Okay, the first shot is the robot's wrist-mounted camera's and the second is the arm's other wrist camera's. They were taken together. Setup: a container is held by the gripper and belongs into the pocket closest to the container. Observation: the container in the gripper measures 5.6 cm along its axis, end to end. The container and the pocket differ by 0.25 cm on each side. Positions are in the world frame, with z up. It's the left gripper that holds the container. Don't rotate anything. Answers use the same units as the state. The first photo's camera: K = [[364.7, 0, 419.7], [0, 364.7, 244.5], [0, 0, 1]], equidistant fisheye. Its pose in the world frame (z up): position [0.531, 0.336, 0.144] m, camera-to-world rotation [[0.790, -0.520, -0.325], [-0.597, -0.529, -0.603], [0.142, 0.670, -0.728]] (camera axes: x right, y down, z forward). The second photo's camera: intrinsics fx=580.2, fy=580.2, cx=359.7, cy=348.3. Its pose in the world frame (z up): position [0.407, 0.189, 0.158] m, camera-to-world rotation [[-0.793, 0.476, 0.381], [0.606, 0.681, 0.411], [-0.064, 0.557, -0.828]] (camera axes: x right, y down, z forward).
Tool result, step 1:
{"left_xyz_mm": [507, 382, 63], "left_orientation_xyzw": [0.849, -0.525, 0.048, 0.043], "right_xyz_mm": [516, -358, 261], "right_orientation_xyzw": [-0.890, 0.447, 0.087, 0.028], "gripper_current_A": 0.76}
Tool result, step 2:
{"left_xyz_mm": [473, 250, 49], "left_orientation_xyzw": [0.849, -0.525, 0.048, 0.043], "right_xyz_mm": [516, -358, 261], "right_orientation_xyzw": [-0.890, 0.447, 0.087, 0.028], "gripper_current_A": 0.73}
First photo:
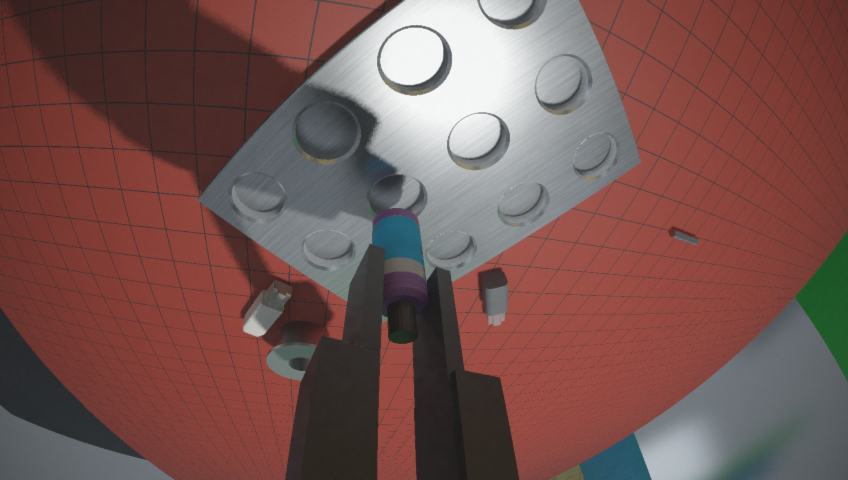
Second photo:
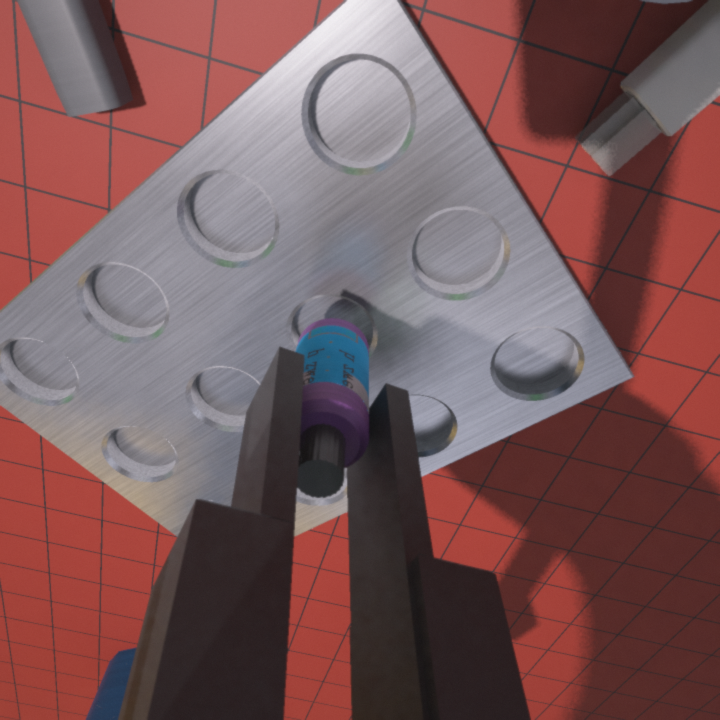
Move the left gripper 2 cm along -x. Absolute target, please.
[453, 250, 49]

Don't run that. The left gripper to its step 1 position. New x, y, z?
[507, 382, 63]

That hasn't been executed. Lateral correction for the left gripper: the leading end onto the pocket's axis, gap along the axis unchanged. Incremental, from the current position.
[3, 2, 0]

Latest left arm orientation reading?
[0.849, -0.525, 0.048, 0.043]
